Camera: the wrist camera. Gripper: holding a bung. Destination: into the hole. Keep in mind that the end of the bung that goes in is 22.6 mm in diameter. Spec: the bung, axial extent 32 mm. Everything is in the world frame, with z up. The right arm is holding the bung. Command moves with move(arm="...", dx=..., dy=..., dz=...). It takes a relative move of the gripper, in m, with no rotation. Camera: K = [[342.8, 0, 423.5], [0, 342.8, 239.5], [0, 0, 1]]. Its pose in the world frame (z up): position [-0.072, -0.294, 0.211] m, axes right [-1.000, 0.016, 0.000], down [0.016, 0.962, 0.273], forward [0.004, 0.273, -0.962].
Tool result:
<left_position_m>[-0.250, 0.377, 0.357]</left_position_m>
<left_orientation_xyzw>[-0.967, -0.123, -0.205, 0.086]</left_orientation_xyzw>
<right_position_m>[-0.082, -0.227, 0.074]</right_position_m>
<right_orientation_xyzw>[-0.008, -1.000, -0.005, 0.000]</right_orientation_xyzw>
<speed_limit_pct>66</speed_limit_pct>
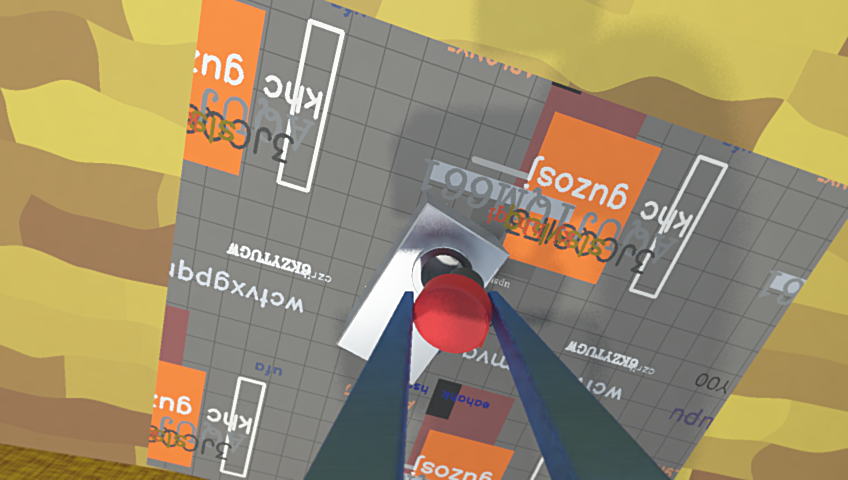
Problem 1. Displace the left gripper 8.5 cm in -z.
move(arm="left", dx=0.000, dy=0.000, dz=-0.085)
